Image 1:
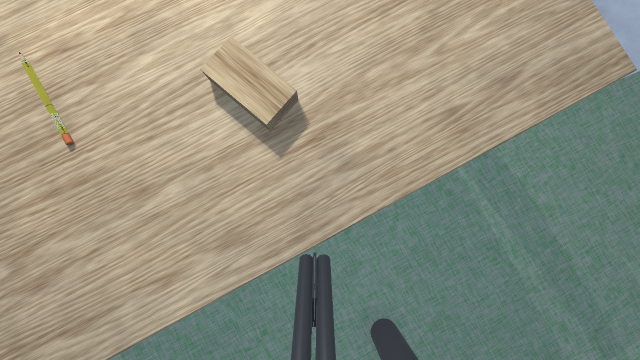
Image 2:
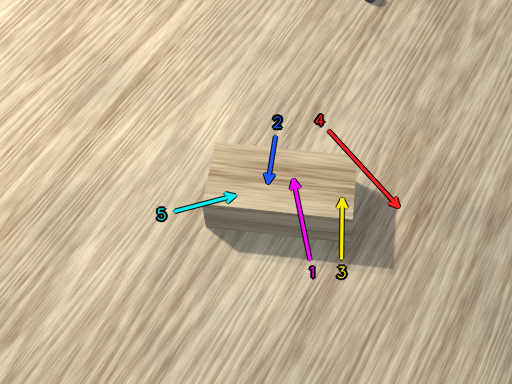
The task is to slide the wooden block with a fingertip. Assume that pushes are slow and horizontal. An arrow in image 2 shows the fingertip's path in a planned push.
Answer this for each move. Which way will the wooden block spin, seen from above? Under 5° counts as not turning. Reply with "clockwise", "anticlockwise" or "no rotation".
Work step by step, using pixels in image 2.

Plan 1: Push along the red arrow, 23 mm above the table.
Center of mass: (281, 191)
Path: (329, 131) to (398, 206)
Looking along the push, its line passes 54 mm left of the center of mass.
Pushing on the left turns it clockwise.
Answer: clockwise
